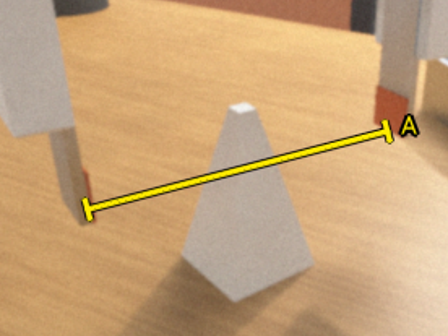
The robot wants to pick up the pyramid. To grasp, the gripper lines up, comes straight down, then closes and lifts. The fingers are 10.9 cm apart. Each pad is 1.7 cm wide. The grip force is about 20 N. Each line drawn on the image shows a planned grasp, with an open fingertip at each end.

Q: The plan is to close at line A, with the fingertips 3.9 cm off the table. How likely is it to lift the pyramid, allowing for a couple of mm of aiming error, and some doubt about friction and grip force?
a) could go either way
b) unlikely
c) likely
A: c
